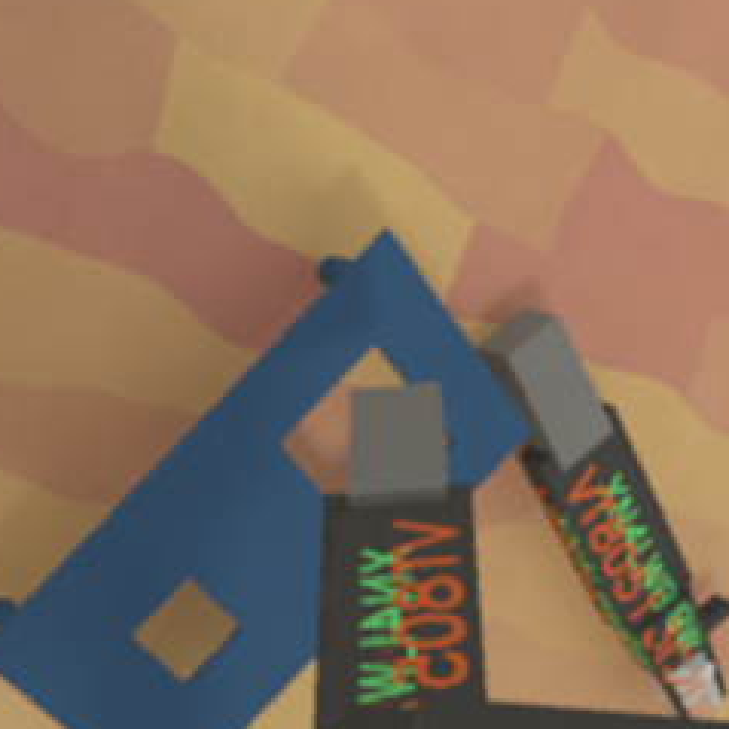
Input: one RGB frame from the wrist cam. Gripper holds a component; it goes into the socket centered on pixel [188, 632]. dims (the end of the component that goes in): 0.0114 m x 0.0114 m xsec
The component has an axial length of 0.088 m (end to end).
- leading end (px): [399, 423]
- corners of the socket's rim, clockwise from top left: [189, 577], [242, 629], [187, 686], [132, 636]
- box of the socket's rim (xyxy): [132, 577, 242, 686]
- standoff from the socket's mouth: 0.0301 m
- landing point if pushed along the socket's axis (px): [310, 385]

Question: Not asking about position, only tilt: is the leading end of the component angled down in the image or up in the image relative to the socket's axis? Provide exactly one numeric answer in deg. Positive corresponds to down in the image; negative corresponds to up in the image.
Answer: -21

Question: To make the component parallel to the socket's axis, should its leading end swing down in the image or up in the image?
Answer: down

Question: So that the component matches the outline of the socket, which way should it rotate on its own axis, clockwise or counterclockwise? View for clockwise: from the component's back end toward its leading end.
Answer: counterclockwise

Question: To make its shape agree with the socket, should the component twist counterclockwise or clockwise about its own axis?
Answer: counterclockwise

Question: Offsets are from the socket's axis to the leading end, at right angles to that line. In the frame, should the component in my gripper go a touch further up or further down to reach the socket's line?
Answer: down

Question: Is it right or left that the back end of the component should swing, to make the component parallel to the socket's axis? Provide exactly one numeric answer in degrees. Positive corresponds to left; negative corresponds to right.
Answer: -24
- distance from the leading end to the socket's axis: 0.0411 m
